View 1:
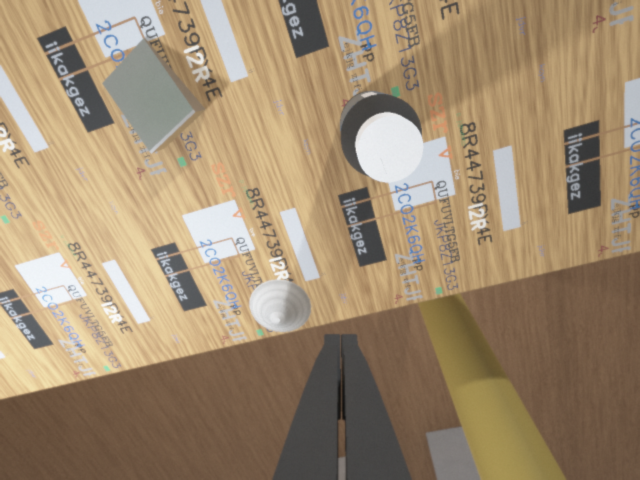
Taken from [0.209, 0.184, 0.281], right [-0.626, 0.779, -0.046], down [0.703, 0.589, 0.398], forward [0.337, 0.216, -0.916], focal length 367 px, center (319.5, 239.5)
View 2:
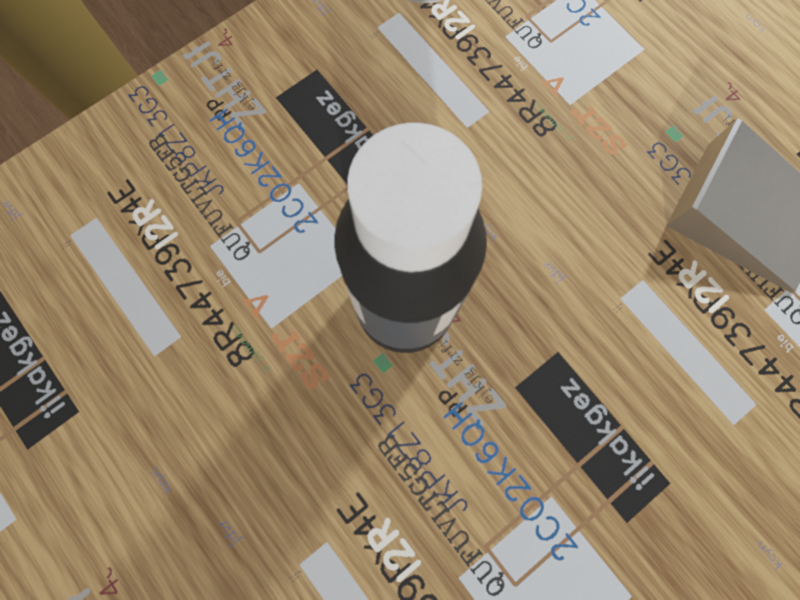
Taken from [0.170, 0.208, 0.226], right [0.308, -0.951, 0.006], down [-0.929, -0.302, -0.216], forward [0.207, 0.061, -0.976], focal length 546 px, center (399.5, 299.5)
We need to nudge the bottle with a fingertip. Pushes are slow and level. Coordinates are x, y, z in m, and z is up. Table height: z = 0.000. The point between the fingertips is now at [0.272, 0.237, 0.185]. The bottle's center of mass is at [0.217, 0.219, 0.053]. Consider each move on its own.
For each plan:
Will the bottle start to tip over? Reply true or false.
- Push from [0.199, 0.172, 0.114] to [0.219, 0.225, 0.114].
true
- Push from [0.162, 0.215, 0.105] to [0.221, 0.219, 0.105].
true
